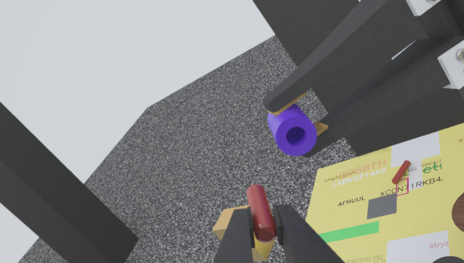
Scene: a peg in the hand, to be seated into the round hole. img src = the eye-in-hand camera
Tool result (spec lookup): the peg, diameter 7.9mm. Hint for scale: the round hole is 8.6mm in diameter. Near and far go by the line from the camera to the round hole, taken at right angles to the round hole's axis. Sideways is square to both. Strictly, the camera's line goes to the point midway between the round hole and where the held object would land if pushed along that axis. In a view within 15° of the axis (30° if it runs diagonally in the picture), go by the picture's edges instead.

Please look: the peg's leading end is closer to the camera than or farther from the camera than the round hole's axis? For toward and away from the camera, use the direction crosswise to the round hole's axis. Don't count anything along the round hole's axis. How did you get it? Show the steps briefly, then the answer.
Tip at (255, 191), round hole at (296, 136)
Gap along the axis ≈ 6.7 mm
Pushed straight in, it lands at (254, 185)
Its miss has a component of 31.8 px farther from the camera
Scale that way ≈ 2.19 px/mm
Offset = 31.8 / 2.19 = 14.5 mm
So: Farther
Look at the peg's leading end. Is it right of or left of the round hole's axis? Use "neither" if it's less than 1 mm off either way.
Left
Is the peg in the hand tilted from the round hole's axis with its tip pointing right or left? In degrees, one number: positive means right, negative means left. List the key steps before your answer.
Tip at (255, 191)
30 mm back along its center line: (264, 226)
If it were straight, that would be at (262, 226)
The difference has a component of 1.8 px right
At about 2.83 px/mm, that's 1.8 / 2.83 = 0.6 mm
Its back end leans asin(0.6 / 30) = 1° that way, so its tip points left
So: -1
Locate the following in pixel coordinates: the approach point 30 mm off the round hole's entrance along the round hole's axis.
(311, 160)
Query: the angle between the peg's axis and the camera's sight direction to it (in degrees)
24
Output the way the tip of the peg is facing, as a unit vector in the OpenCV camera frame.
[-0.05, -0.27, 0.96]
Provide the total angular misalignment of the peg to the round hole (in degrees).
1
